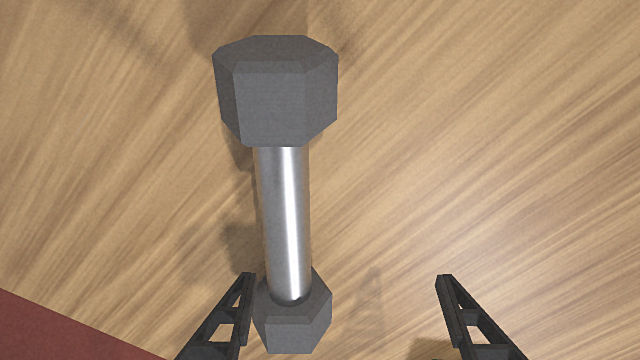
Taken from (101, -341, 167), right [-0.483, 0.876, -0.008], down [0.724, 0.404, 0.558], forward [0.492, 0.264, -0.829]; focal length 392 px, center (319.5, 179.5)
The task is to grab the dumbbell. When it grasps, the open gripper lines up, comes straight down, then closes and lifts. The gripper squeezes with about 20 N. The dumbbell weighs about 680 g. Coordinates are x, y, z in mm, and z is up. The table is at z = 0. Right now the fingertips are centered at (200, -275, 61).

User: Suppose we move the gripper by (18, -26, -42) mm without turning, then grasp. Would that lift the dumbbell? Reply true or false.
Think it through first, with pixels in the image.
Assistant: Open fingertips: (206, 216) and (349, 217)
Their height above the table: 18 mm
Way in: clear.
The fingers overlap it by 14 mm from their tips.
Width at the pads: 23 mm
Once gripped, the pads press on it head-on.
Weight: about 680 g
Center of mass: (285, 219), 0 mm horizontally from the middle of where it's gripped
The pads can hold that.
Answer: true
